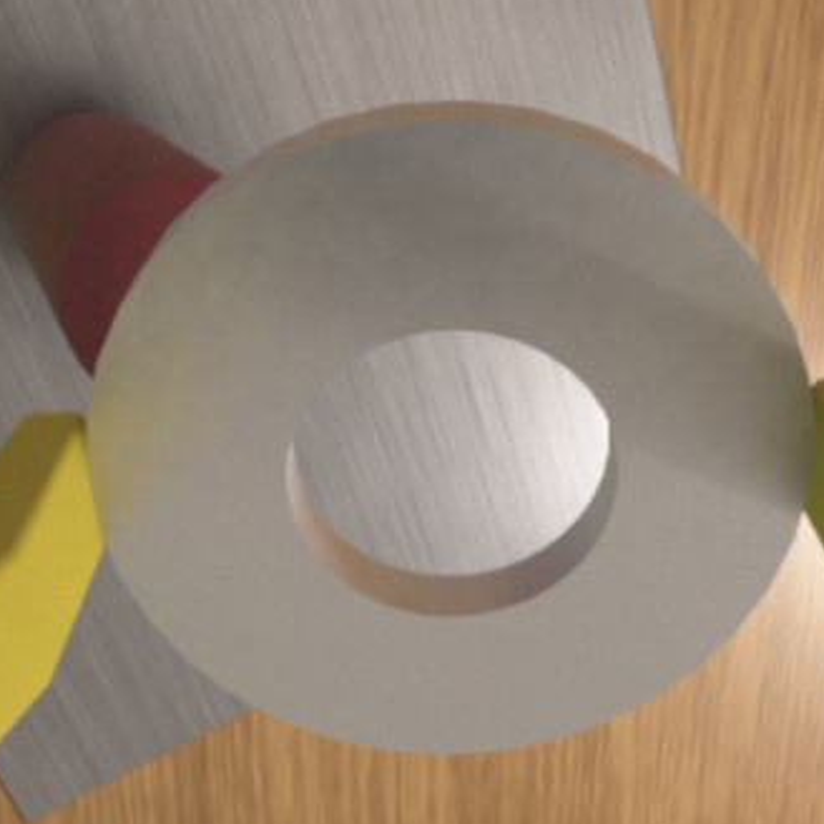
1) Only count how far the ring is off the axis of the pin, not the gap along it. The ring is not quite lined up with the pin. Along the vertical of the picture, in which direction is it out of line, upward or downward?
Downward

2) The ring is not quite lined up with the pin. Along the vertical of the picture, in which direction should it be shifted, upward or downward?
Upward

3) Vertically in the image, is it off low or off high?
Low

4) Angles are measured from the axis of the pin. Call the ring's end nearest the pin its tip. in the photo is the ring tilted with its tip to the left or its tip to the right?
right

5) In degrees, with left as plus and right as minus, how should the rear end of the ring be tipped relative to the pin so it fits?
-21°

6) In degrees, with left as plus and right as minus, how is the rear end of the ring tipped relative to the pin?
+21°

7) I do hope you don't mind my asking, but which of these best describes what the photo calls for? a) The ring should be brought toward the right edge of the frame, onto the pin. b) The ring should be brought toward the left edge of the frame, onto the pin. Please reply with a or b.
b

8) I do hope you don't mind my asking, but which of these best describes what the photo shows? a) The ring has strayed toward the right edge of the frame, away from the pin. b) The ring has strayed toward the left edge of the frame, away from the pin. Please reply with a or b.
a

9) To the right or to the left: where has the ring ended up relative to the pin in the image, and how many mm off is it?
To the right, 17.7 mm

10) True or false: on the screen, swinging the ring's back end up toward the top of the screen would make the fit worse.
False

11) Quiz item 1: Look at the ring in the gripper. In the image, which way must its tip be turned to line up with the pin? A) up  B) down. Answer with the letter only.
B

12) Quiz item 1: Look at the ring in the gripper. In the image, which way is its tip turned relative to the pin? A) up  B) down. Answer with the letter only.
A
